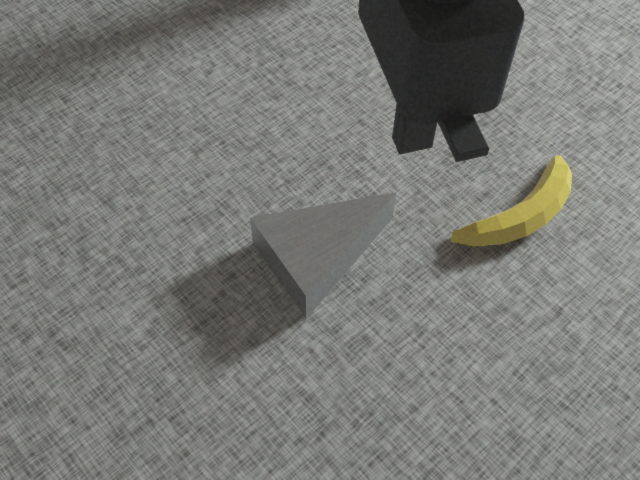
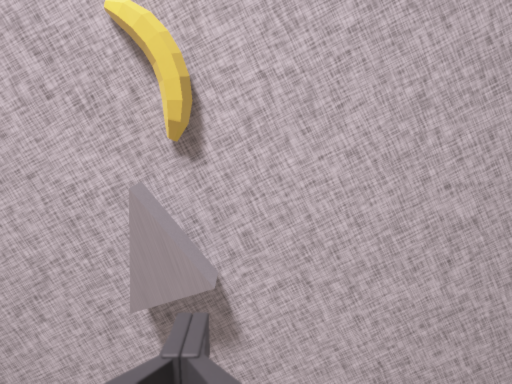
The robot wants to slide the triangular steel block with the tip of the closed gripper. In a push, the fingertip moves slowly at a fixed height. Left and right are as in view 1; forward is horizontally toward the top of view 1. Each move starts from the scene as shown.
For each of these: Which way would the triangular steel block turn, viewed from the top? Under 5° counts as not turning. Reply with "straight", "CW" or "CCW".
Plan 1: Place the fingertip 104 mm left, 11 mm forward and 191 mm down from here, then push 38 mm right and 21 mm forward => straight
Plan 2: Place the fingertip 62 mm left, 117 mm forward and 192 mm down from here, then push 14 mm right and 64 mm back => straight
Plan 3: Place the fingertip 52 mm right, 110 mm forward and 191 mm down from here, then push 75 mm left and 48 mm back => straight
